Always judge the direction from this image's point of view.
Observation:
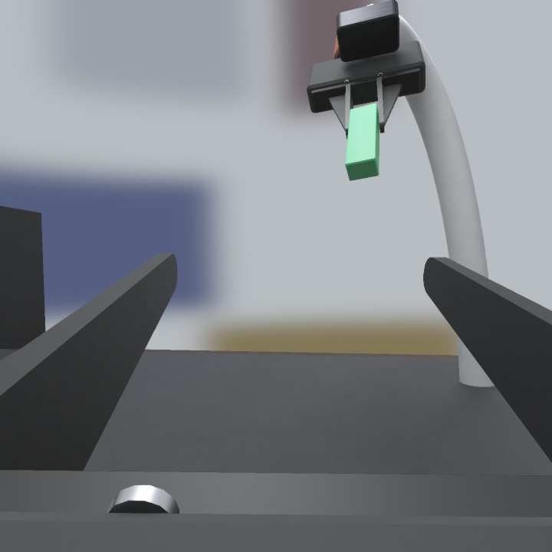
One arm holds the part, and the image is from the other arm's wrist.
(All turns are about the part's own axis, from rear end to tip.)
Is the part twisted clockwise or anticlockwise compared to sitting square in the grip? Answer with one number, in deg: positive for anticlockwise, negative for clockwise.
5
